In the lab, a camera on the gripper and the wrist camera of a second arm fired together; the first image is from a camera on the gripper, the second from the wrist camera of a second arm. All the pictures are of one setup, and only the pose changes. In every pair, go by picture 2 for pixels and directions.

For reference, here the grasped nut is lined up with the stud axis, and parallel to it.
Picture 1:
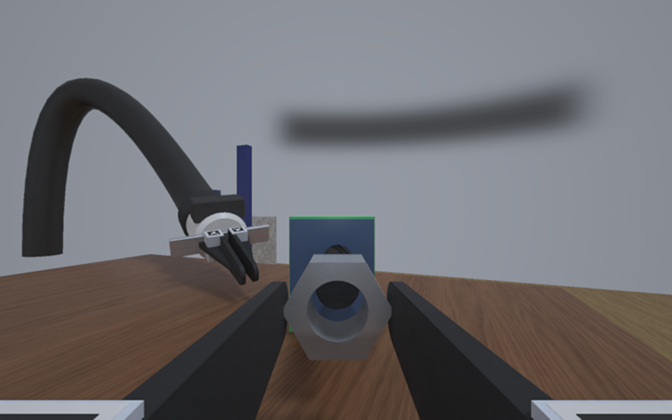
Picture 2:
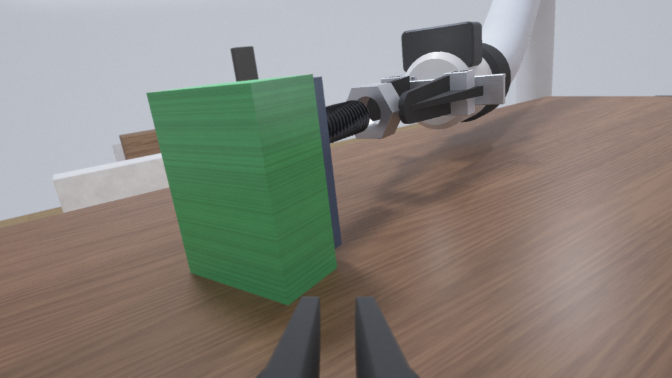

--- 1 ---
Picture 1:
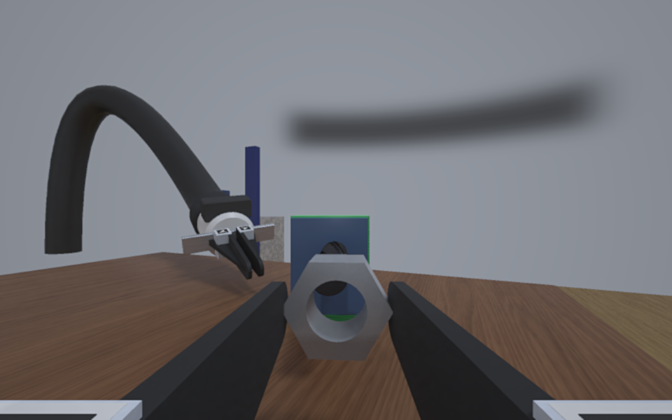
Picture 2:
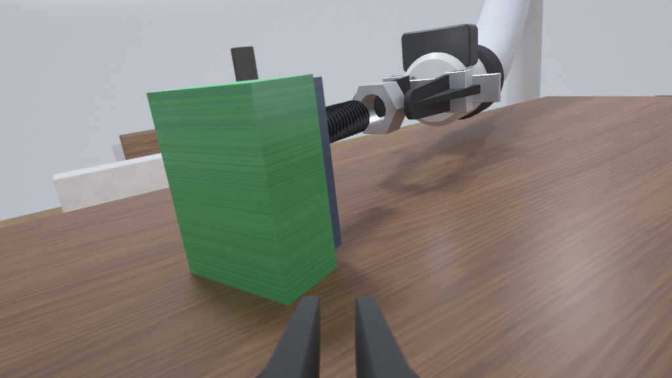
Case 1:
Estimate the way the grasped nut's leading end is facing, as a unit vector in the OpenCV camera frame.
[-0.61, 0.30, -0.73]

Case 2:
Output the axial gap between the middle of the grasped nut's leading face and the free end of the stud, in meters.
0.0284 m

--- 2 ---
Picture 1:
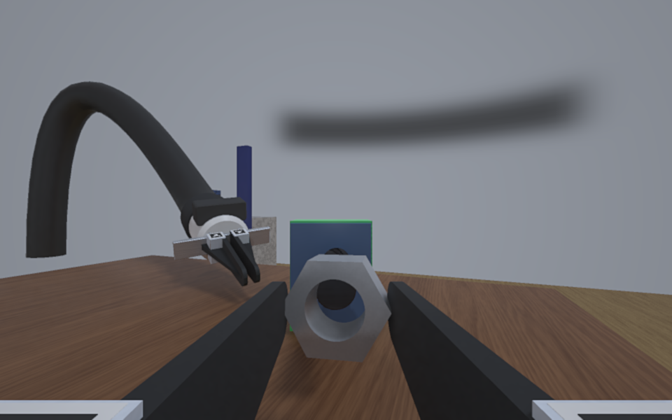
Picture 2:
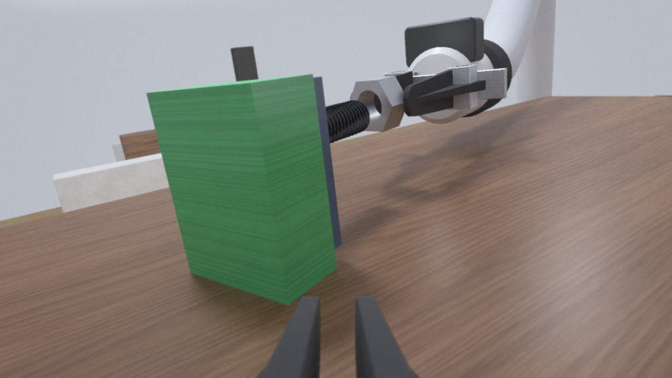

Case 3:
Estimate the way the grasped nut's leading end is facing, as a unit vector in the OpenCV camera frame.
[-0.70, 0.32, -0.64]

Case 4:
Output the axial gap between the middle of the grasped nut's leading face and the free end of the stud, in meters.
0.0194 m

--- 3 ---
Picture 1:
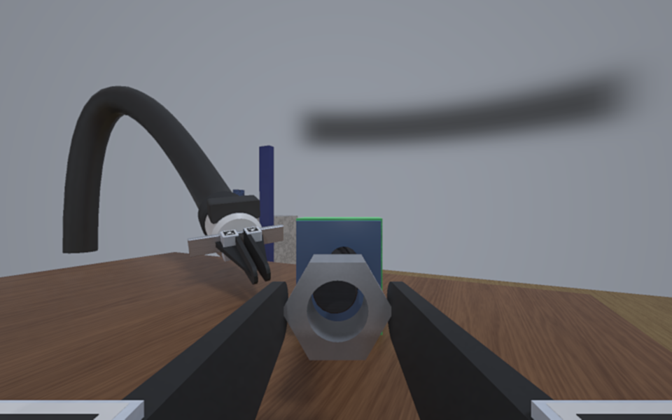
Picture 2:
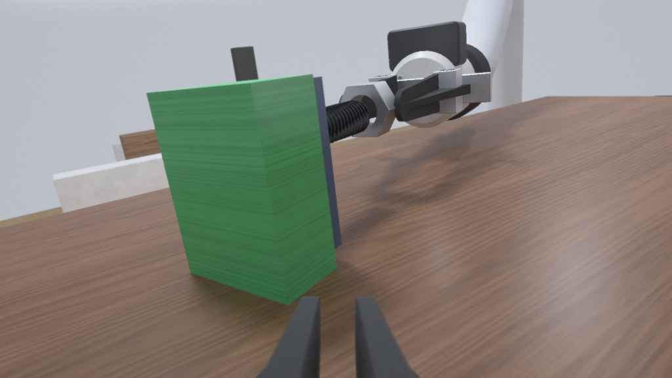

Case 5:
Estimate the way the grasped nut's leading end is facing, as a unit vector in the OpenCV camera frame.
[-0.51, 0.31, -0.80]

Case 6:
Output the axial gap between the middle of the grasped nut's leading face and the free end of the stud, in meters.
0.0096 m

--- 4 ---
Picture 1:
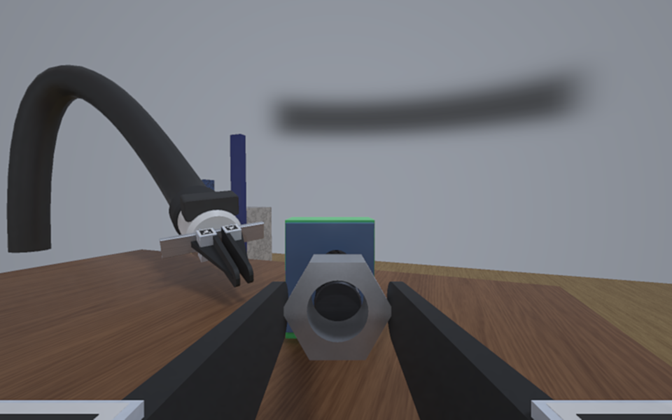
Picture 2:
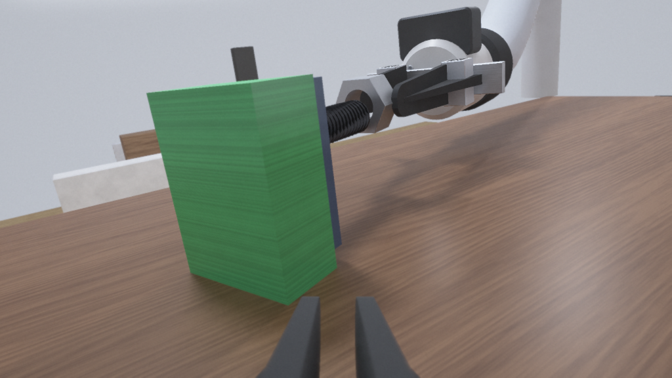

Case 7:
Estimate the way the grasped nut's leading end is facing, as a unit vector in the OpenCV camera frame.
[-0.58, 0.34, -0.74]

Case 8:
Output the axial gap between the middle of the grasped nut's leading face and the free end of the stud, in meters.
0.0029 m
